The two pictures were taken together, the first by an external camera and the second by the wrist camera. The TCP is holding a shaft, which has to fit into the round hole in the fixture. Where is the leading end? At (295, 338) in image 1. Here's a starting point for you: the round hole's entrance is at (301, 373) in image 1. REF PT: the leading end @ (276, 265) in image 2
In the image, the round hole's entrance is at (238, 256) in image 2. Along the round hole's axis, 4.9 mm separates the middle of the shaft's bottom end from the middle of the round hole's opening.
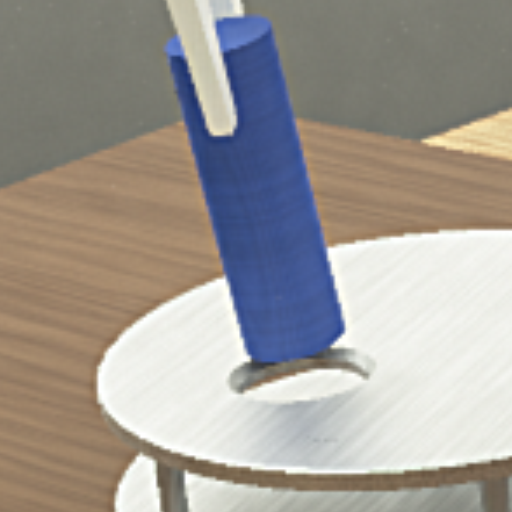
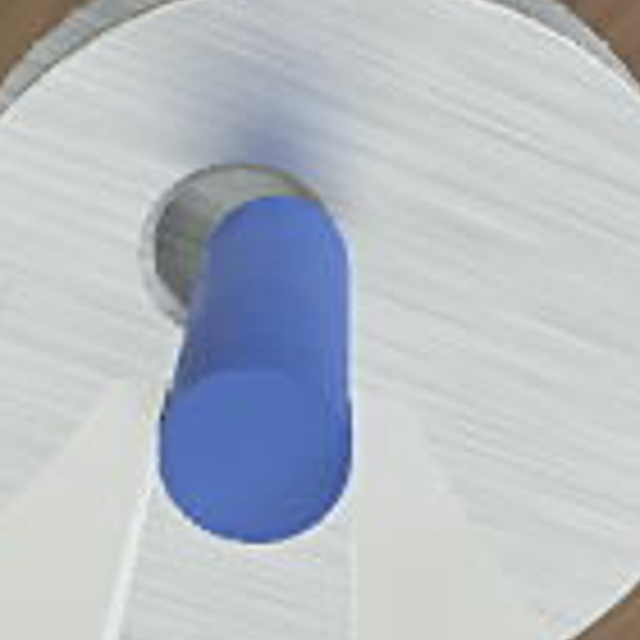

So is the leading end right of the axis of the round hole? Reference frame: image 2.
yes
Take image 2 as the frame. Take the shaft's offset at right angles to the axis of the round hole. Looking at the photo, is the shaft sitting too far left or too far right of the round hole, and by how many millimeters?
Too far right, 4.9 mm
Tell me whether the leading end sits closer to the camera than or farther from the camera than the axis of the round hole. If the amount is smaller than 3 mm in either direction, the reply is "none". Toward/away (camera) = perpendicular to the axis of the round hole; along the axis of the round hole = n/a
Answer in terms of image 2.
none
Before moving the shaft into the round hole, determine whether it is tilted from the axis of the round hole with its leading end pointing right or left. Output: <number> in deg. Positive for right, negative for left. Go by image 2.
3
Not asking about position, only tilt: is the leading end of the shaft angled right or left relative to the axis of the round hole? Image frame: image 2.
right
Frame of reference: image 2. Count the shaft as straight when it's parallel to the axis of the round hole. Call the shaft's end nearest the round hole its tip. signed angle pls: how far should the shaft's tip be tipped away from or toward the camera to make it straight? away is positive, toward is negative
-6°
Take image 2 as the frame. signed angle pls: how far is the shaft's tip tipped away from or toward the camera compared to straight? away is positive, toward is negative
+6°
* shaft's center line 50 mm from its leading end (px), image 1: (229, 79)
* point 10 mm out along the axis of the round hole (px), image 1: (295, 320)
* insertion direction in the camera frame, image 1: [0.10, 0.91, 0.40]
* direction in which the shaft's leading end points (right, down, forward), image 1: [0.21, 0.87, 0.44]
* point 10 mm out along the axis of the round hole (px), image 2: (238, 289)
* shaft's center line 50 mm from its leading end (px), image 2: (257, 423)
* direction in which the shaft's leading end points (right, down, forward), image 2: [0.01, -0.38, 0.93]
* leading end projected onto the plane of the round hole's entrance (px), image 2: (275, 249)
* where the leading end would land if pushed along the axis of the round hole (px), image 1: (298, 363)
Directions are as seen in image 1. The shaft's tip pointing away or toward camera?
away
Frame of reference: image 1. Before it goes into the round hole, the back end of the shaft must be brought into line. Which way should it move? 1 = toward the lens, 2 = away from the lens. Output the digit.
2
